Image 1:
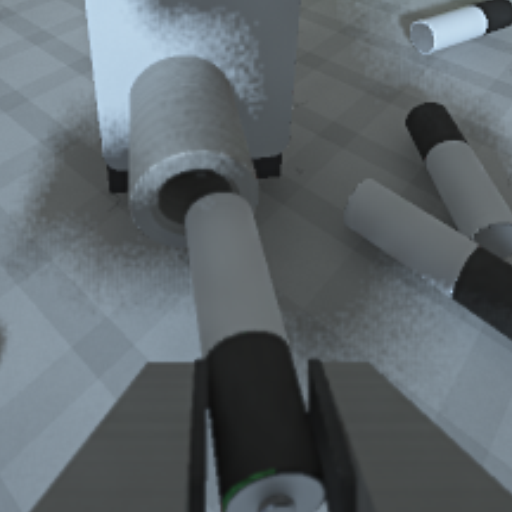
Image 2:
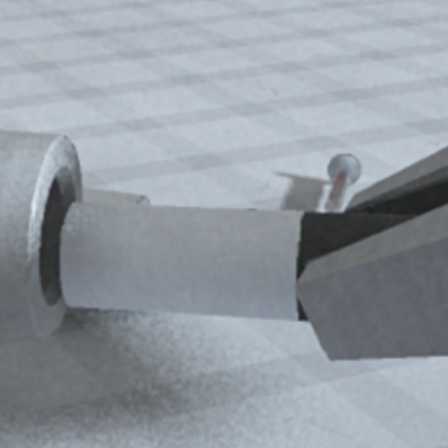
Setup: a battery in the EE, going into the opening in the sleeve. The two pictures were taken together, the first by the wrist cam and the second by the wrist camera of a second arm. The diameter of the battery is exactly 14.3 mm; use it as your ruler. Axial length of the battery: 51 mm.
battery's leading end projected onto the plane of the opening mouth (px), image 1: (218, 216)
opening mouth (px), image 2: (58, 236)
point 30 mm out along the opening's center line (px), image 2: (288, 259)
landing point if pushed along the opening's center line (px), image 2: (67, 253)
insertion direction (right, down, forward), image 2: [-0.95, -0.08, 0.30]
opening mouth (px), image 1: (195, 203)
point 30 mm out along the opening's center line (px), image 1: (216, 346)

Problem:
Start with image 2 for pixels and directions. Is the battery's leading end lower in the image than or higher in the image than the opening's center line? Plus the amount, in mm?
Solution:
lower, 2.2 mm
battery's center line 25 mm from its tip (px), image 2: (255, 263)
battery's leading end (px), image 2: (71, 254)

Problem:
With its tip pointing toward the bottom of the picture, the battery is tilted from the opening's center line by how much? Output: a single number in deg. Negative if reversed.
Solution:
2.9

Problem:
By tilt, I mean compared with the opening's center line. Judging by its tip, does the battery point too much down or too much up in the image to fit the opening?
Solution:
down
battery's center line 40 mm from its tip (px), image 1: (259, 421)
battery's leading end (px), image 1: (218, 217)

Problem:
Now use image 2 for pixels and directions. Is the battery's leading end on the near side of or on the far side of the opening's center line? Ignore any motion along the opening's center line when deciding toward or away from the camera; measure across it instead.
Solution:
far side

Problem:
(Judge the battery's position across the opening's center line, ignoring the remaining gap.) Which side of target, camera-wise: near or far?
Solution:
Far.

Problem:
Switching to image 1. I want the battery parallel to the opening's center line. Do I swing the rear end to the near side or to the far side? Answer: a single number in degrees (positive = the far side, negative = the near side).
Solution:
3.0

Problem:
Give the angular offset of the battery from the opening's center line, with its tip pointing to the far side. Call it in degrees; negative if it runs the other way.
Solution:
3.0

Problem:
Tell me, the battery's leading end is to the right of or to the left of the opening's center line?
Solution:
right

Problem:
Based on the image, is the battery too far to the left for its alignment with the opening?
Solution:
No
